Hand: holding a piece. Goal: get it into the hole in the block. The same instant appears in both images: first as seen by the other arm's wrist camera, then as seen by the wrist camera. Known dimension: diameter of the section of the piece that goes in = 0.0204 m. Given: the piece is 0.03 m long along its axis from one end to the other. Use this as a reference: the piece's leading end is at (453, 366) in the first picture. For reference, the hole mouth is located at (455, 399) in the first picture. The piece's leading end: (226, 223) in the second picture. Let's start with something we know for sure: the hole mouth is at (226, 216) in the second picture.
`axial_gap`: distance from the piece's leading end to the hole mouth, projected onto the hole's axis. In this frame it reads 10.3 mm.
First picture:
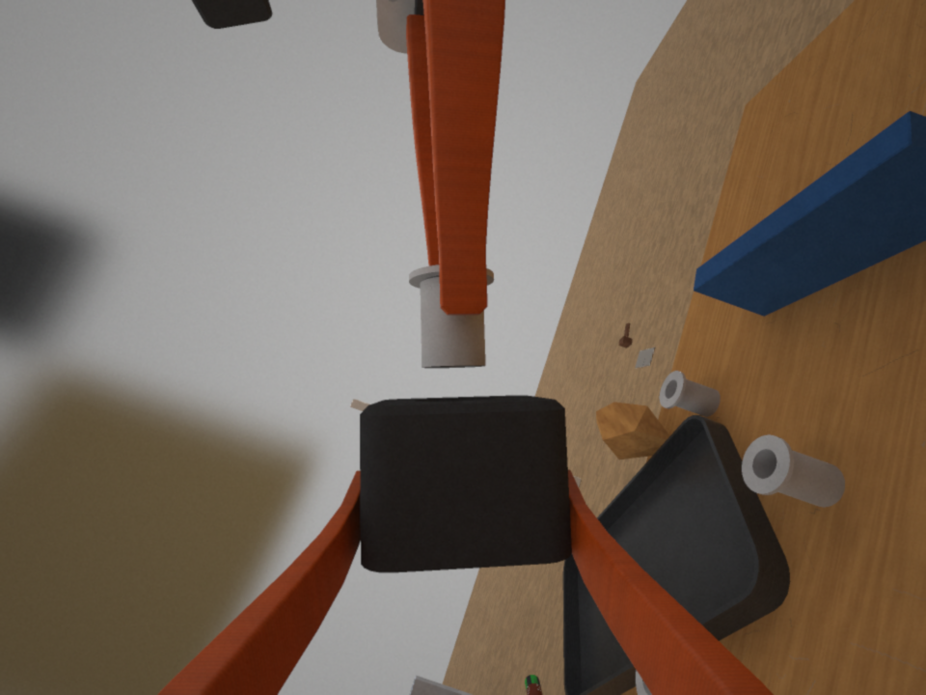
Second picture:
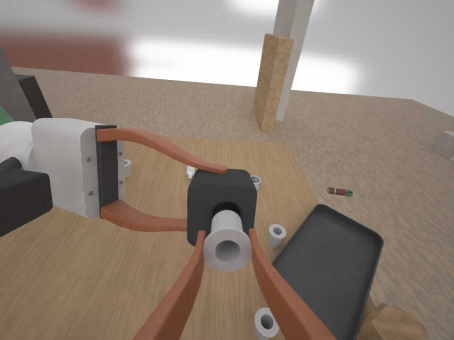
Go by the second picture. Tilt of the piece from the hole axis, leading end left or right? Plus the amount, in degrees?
0°
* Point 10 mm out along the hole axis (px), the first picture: (454, 367)
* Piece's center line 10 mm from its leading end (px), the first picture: (453, 335)
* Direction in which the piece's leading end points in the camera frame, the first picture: [0.03, 1.00, -0.08]
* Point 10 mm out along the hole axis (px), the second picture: (226, 223)
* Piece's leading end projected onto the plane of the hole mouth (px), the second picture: (226, 216)
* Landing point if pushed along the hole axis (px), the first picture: (454, 399)
